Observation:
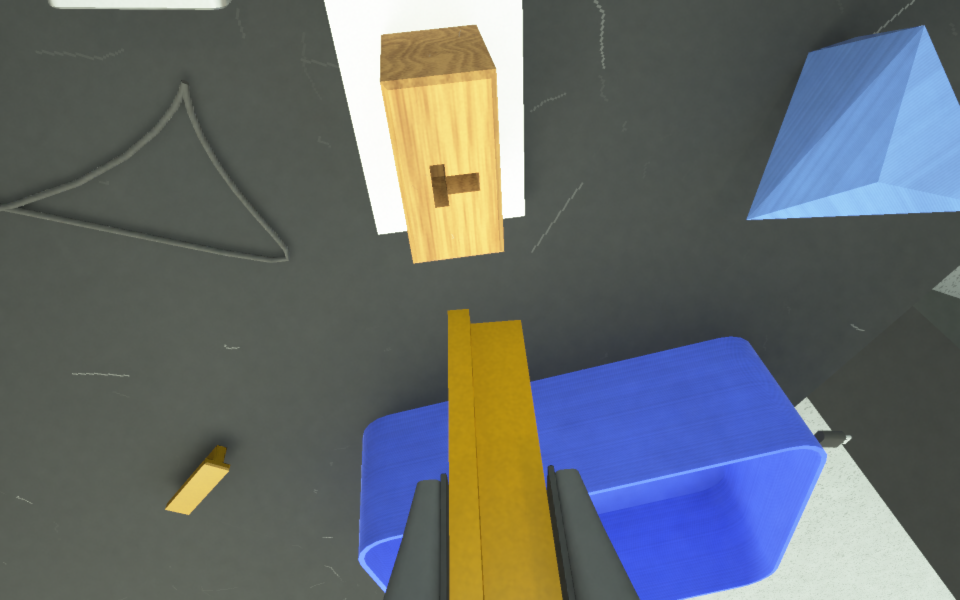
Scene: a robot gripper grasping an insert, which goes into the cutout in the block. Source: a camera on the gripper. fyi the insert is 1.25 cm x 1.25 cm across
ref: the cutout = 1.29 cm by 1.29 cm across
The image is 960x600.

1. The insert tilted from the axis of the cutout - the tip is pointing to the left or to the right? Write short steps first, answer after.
Tip at [485, 329]
30 mm back along its center line: [498, 483]
If it were straight, that would be at [515, 479]
The difference has a component of 18.0 px to the left
At about 7.17 px/mm, that's 18.0 / 7.17 = 2.5 mm
Its back end leans asin(2.5 / 30) = 5° that way, so its tip points to the right
=> Right

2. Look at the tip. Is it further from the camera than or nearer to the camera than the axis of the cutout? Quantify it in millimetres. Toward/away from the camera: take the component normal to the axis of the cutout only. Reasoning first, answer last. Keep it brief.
Tip at [485, 329], cutout at [456, 184]
Gap along the axis ≈ 60.5 mm
Pushed straight in, it lands at [454, 169]
Its miss has a component of 14.9 px nearer to the camera
Scale that way ≈ 3.37 px/mm
Offset = 14.9 / 3.37 = 4.4 mm
=> Nearer, 4.4 mm

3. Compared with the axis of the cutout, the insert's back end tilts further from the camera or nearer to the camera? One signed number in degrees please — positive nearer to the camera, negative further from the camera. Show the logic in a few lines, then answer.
If it were straight, the insert would be seen about 45° from end-on
It's seen about 46° from end-on
Its back end leans 46 - 45 = 1° further from the camera, so its tip points nearer to the camera
=> -1
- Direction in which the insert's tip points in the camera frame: [-0.05, -0.67, 0.74]
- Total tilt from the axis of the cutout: 5°
